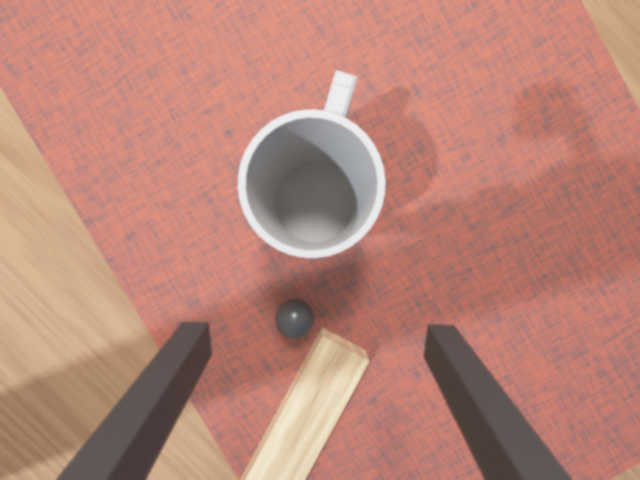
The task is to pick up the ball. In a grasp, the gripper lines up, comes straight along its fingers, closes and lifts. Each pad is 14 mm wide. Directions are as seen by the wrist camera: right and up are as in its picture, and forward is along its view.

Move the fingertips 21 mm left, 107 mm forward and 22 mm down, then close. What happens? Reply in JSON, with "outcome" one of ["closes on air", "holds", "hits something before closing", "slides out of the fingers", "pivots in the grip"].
{"outcome": "slides out of the fingers"}

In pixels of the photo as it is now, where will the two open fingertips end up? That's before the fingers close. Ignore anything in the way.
(236, 319) and (345, 320)

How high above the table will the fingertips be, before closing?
28 mm
